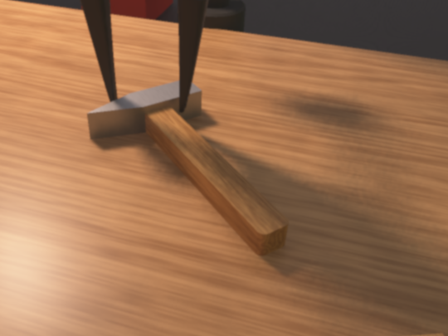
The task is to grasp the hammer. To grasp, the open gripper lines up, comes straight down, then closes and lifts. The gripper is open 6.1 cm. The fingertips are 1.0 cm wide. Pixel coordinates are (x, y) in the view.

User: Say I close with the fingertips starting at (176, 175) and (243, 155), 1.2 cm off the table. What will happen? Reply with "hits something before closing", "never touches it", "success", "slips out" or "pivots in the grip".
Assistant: pivots in the grip
